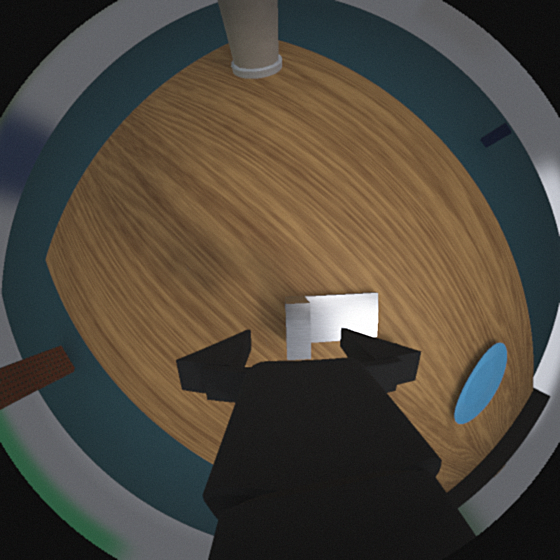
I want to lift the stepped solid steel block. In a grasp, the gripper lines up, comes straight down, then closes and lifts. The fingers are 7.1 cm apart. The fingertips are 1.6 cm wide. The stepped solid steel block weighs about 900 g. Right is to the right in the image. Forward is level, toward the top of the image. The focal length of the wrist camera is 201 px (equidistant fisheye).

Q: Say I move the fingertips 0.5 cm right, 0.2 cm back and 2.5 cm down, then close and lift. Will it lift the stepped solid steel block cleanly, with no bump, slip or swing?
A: No
